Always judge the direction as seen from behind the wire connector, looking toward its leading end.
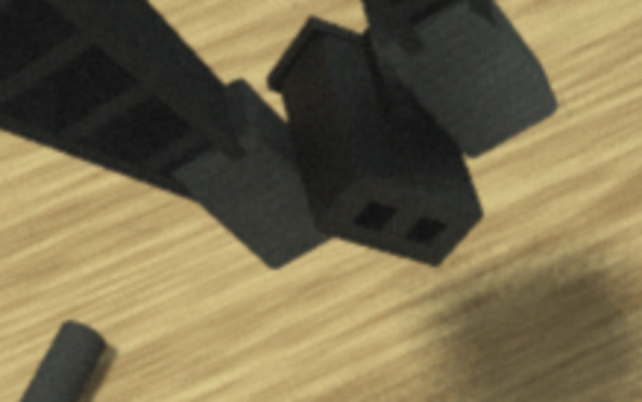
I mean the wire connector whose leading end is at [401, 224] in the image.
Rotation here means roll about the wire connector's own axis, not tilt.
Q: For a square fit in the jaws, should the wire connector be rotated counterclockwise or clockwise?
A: counterclockwise
